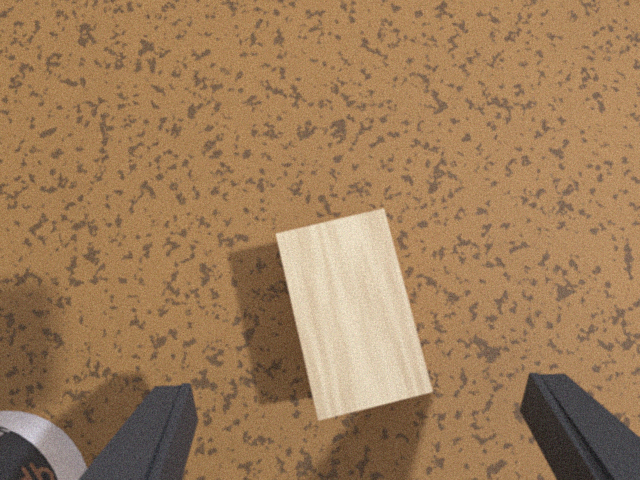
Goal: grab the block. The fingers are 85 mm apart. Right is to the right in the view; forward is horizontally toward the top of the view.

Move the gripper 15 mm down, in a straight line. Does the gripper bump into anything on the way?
No.

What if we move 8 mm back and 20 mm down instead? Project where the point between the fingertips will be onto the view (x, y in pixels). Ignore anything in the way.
(353, 408)

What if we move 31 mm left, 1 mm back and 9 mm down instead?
(245, 393)

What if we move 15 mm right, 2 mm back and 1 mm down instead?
(416, 402)

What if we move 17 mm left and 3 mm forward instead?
(294, 382)

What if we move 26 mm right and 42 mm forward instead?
(454, 237)

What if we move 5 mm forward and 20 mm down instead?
(353, 365)

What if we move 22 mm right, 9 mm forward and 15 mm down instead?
(430, 355)
